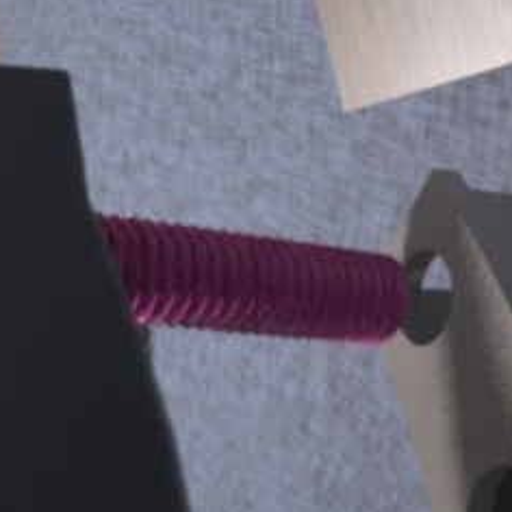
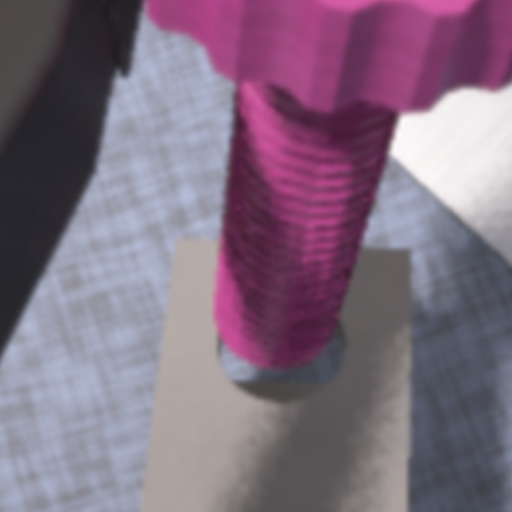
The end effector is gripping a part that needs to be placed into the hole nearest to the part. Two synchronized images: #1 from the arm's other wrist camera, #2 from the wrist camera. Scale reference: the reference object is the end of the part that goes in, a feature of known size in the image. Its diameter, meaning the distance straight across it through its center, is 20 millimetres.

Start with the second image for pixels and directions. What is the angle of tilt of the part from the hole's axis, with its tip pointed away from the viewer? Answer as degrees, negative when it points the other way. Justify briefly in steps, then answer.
Tip at (274, 315)
50 mm back along its center line: (308, 152)
If it were straight, that would be at (265, 146)
The difference has a component of 7.0 px toward the viewer
At about 6.77 px/mm, that's 7.0 / 6.77 = 1.0 mm
Its tail end leans asin(1.0 / 50) = 1° that way, so its tip points away from the viewer
So: 1
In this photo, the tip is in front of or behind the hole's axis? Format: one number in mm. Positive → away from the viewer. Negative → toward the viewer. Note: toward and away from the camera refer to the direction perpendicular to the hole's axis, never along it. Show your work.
The second image: tip at (274, 315), hole at (281, 343)
The first image: tip at (382, 299), hole at (422, 297)
Let g be the gap along the axis, d the offset away from the second image's camera, and s the offset to the right in the second image
s ≈ -0.9 mm
In the second image it looks 4.6 mm out along the axis: 0.4 g + 0.92 d = 4.6
In the first image it looks 9.3 mm out along the axis: 0.78 g + 0.46 d - 0.43 s = 9.3
Solving: g = 11.4 mm, d = 0.0 mm
So: 0.0
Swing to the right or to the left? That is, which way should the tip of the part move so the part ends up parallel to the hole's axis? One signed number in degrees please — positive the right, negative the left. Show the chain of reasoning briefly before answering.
Tip at (274, 315)
50 mm back along its center line: (308, 152)
If it were straight, that would be at (265, 146)
The difference has a component of 42.5 px to the right
At about 8.12 px/mm, that's 42.5 / 8.12 = 5.2 mm
Its tail end leans asin(5.2 / 50) = 6° that way, so its tip points to the left
So: 6
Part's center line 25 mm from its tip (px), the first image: (292, 289)
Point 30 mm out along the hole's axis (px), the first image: (314, 295)
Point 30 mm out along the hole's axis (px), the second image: (277, 262)
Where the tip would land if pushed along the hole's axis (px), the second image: (276, 343)
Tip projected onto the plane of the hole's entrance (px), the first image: (420, 300)
